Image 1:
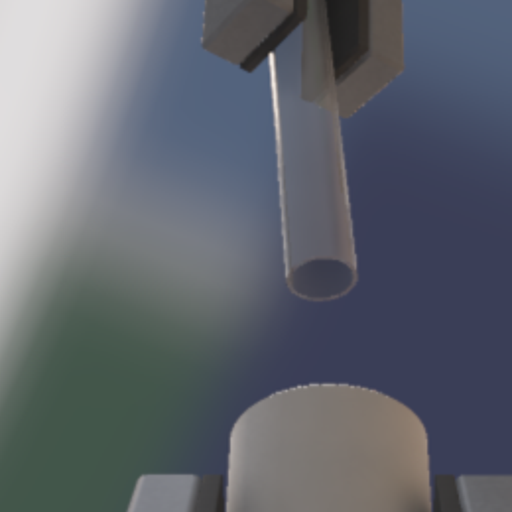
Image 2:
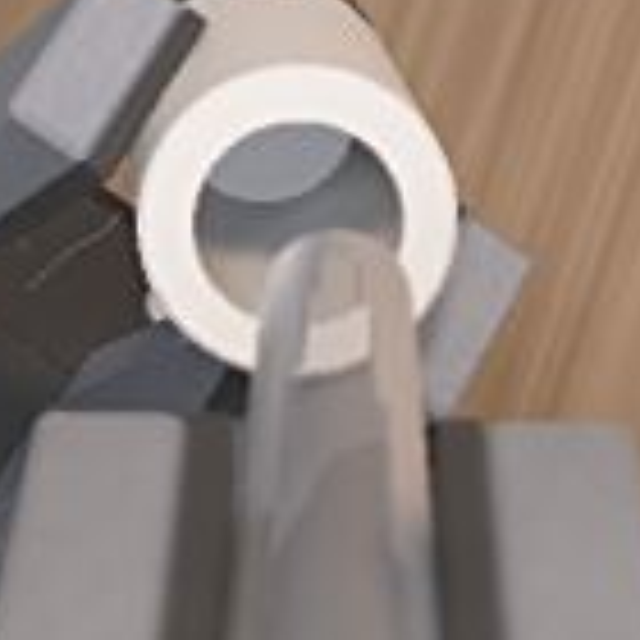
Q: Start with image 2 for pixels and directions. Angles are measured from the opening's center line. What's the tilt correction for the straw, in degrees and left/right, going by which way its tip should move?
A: 5° left
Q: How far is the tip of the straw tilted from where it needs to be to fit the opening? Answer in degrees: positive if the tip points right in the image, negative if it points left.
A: +5°
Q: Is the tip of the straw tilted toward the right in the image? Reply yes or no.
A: yes
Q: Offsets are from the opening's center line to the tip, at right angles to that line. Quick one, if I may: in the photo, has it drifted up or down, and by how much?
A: Up, 1.5 mm
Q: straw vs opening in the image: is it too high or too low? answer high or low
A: high
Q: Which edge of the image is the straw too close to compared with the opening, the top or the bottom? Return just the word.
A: top
